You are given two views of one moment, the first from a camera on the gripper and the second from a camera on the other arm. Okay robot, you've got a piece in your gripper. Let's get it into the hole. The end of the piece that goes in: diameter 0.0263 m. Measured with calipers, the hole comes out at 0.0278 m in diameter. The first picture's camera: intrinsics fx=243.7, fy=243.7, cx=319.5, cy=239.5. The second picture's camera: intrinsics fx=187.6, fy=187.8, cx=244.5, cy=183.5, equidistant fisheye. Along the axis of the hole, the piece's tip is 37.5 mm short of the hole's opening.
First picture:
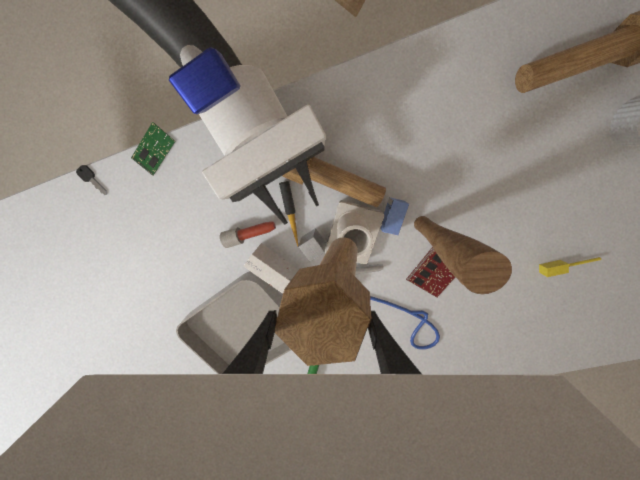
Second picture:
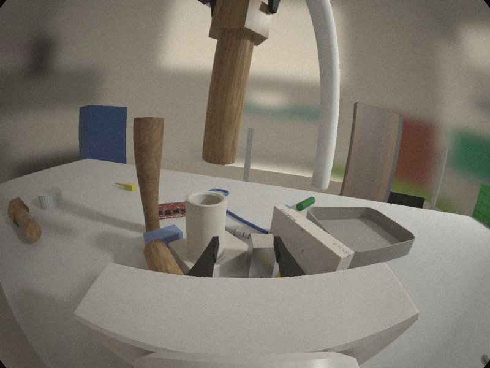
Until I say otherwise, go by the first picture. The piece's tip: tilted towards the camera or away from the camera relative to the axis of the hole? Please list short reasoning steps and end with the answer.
Tip at (343, 251)
50 mm back along its center line: (337, 270)
If it were straight, that would be at (345, 276)
The difference has a component of 7.7 px towards the camera
At about 1.25 px/mm, that's 7.7 / 1.25 = 6.2 mm
Its rear end leans asin(6.2 / 50) = 7° that way, so its tip points away from the camera
Answer: Away
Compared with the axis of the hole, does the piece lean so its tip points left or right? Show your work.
Tip at (343, 251)
50 mm back along its center line: (337, 270)
If it were straight, that would be at (345, 276)
The difference has a component of 7.1 px left
At about 1.38 px/mm, that's 7.1 / 1.38 = 5.1 mm
Its rear end leans asin(5.1 / 50) = 6° that way, so its tip points right
Answer: Right
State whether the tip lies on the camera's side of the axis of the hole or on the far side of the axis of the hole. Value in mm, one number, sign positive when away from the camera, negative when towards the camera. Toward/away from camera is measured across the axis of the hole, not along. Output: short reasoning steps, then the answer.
The first picture: tip at (343, 251), hole at (355, 242)
The second picture: tip at (218, 158), hole at (206, 197)
Let g be the gap along the axis, d the offset away from the first picture's camera, and s the offset to the right in the first picture
s ≈ -13.5 mm
In the first picture it looks 5.5 mm out along the axis: 0.35 g + 0.94 d + 0.07 s = 5.5
In the second picture it looks 30.4 mm out along the axis: 0.93 g + 0.32 d + 0.17 s = 30.4
Solving: g = 37.6 mm, d = -7.1 mm
Answer: -7.1
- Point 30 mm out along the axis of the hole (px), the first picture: (358, 252)
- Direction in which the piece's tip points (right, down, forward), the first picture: [0.18, -0.23, 0.96]
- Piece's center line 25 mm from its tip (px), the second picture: (222, 127)
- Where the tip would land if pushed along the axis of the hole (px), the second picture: (216, 203)
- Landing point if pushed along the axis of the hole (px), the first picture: (341, 238)
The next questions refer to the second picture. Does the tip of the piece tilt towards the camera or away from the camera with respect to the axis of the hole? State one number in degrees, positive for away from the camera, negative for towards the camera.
+9
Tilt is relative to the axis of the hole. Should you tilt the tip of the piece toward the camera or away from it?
toward
